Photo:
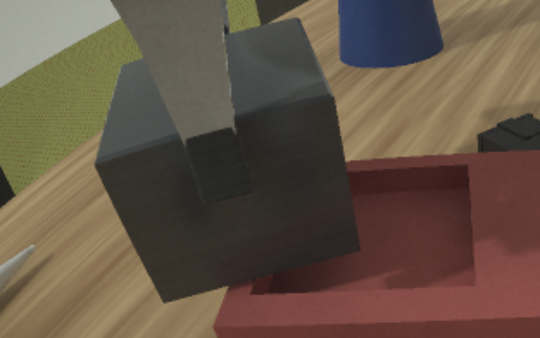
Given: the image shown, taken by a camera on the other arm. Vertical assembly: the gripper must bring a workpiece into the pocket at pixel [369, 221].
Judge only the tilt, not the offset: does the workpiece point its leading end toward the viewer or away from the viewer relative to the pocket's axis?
away
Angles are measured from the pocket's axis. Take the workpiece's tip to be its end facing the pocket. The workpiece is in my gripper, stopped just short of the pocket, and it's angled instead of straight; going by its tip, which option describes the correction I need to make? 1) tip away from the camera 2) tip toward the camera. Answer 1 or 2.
2
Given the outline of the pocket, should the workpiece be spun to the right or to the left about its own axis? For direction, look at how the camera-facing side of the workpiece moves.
left
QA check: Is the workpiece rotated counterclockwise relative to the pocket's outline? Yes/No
Yes
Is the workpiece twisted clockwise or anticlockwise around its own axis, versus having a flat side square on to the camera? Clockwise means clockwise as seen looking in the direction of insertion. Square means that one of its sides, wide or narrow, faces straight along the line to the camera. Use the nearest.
clockwise
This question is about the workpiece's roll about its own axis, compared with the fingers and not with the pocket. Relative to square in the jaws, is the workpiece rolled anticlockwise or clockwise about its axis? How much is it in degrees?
0.0°
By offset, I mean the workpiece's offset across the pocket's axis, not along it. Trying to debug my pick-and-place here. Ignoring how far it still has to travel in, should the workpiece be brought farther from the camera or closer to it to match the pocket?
Closer
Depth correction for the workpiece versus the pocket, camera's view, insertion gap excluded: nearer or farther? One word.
nearer
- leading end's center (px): (251, 216)
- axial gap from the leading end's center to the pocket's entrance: 2.9 mm
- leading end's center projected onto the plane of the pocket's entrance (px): (254, 226)
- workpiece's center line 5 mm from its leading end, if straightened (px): (246, 199)
